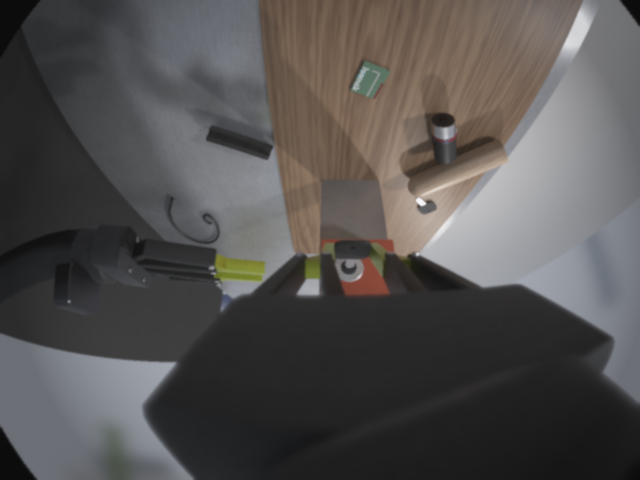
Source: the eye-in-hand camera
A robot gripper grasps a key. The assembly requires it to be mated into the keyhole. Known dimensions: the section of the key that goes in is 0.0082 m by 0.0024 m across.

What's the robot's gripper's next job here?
It's lined up and straight, so push it straight in.

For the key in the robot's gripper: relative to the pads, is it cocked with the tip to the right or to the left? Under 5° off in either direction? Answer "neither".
neither
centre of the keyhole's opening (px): [348, 267]
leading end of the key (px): [348, 266]
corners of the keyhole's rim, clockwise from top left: [343, 265], [353, 265], [353, 268], [343, 268]
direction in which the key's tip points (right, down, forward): [0.00, 0.45, 0.89]
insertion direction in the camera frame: [0.00, 0.45, 0.89]
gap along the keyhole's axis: 1.2 mm
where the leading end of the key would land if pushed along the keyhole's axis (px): [348, 267]
